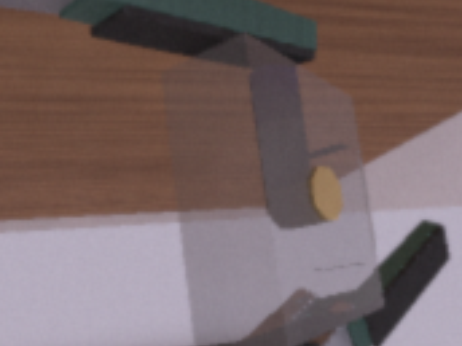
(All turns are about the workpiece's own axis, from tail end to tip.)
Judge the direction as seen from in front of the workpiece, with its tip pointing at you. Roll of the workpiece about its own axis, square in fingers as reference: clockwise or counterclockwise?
clockwise
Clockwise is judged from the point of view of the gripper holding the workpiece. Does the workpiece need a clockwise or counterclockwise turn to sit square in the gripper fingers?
clockwise
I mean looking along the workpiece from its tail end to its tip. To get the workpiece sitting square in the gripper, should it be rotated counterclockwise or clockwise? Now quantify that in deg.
clockwise, 9°
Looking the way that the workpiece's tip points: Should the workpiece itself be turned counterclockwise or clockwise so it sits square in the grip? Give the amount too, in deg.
clockwise, 9°
